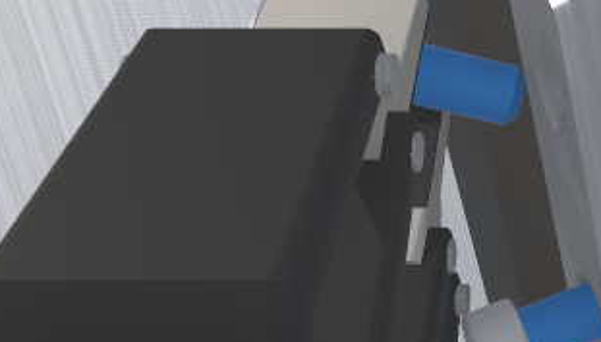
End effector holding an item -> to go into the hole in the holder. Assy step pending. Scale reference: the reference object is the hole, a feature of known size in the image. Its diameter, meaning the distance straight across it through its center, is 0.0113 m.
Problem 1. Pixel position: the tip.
(521, 98)
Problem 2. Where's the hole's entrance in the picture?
(551, 98)
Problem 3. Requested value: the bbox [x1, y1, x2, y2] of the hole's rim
[537, 62, 565, 134]
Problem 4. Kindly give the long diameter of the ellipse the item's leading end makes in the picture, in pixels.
40
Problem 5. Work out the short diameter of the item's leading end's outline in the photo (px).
3
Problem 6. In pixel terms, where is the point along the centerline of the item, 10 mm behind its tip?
(456, 82)
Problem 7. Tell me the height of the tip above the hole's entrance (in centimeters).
0.37
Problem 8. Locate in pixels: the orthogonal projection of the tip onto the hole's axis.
(528, 105)
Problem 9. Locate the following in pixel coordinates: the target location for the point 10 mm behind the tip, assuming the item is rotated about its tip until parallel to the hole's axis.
(457, 118)
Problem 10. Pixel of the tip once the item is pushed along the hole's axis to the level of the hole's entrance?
(544, 91)
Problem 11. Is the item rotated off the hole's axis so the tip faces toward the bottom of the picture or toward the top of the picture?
down
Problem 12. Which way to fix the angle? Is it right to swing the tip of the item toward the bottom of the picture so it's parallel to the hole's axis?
no
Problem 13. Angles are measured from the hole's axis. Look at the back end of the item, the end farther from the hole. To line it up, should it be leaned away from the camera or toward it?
Toward it
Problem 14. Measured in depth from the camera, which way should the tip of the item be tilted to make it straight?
Away from the camera
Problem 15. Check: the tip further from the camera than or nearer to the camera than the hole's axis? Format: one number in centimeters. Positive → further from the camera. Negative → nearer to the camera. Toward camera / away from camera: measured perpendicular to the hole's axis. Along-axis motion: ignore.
0.29
